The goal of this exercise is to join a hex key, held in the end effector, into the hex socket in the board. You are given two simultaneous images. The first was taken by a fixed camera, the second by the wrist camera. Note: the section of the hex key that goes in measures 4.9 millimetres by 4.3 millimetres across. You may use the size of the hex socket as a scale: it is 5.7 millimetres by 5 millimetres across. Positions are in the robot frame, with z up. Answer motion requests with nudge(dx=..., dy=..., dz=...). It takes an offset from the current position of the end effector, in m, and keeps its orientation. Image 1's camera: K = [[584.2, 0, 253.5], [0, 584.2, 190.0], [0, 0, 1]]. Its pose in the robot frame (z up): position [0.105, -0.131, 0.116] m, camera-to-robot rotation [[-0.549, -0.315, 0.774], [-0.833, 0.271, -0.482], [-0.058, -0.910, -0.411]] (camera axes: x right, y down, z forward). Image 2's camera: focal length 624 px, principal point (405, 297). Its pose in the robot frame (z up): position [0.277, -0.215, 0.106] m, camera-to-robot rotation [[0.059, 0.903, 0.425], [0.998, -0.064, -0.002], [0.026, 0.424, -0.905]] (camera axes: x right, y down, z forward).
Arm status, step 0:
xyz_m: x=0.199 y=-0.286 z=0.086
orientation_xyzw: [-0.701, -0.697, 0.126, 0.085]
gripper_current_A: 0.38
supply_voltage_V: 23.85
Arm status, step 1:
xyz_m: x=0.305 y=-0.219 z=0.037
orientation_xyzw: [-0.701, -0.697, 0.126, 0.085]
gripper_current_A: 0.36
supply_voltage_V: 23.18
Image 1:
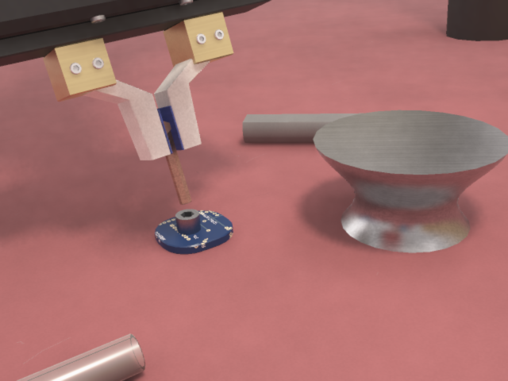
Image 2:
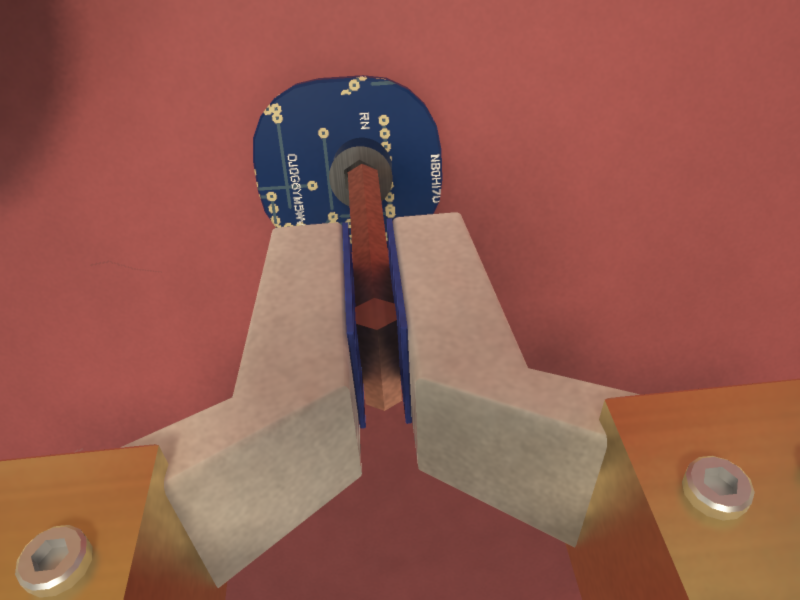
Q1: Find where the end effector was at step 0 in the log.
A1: x=0.199 y=-0.286 z=0.086

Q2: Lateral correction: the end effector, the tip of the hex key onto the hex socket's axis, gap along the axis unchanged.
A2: nudge(dx=0.002, dy=-0.001, dz=0.000)

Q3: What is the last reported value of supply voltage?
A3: 23.18 V
